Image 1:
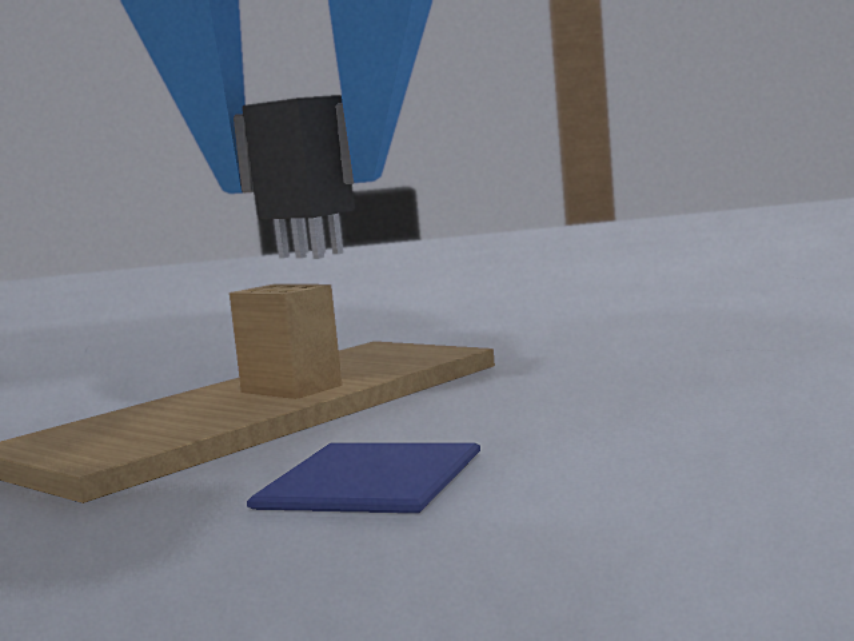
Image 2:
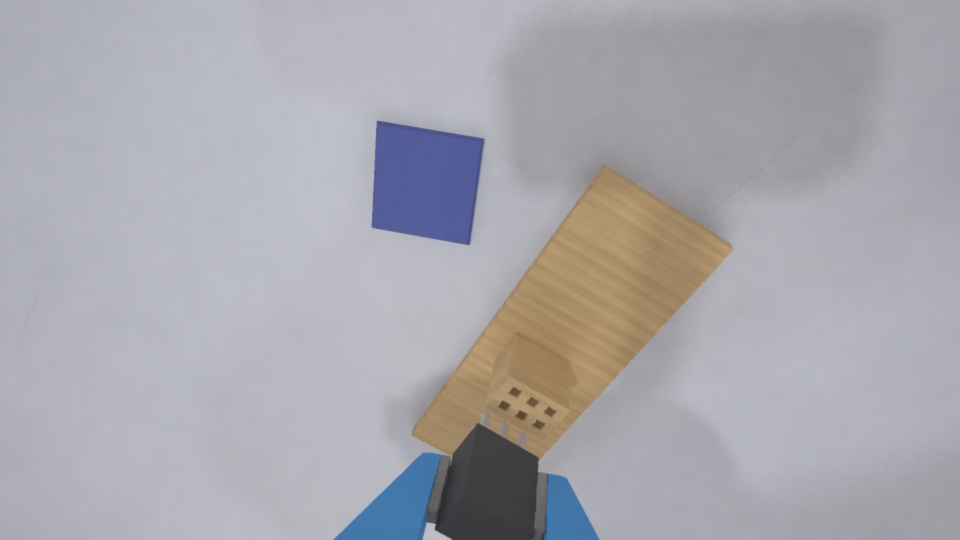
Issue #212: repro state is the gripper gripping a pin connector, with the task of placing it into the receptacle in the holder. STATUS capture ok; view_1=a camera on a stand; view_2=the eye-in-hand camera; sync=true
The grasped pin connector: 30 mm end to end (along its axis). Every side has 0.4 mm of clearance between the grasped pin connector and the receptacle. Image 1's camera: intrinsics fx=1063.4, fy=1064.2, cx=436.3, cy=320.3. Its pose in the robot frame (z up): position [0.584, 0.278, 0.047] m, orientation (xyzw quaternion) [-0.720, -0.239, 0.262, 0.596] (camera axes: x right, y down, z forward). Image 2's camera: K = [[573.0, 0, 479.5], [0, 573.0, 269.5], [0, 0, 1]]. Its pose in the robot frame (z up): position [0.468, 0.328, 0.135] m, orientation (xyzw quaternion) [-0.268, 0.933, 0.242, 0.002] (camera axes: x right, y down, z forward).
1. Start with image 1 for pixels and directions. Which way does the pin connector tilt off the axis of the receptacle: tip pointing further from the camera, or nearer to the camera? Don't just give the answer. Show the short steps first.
If it were straight, the pin connector would be seen about 85° from end-on
It's seen about 83° from end-on
Its rear end leans 85 - 83 = 2° nearer to the camera, so its tip points further from the camera
Answer: further
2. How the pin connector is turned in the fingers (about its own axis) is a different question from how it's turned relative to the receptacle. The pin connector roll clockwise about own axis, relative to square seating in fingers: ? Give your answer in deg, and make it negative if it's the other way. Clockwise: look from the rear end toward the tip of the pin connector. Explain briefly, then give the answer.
Across its tip, its midline runs from x=298, y=258 to x=323, y=252
Square in the fingers, that would run from x=304, y=258 to x=317, y=253
So it's rolled about 25° clockwise
Answer: 25
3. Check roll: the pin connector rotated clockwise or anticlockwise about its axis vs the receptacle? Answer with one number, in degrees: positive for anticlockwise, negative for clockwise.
-1
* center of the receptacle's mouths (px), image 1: x=279, y=288
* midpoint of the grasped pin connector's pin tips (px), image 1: x=311, y=255
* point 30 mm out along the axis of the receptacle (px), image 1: x=261, y=133
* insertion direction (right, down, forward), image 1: [0.09, 0.98, 0.15]
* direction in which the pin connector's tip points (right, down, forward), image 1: [0.10, 0.98, 0.19]
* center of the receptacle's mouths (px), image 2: x=526, y=409
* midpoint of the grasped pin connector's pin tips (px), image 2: x=499, y=431
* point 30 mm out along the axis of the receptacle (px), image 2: x=517, y=508
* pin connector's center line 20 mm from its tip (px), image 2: x=489, y=494
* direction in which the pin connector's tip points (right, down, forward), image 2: [0.13, -0.41, 0.90]
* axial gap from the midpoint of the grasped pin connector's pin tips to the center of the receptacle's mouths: 5.7 mm
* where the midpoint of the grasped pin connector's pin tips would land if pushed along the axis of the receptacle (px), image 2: x=501, y=415
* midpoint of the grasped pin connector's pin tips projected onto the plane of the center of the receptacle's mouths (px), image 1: x=314, y=284
